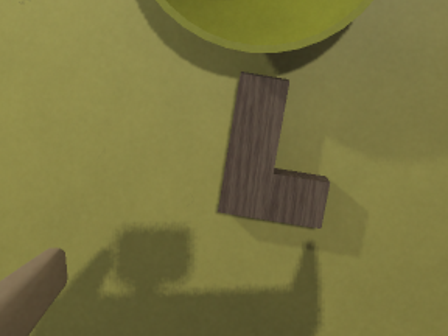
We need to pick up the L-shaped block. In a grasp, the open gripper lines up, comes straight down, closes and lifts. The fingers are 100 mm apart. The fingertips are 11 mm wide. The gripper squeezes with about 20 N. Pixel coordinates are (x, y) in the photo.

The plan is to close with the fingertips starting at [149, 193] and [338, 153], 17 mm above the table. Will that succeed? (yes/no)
no
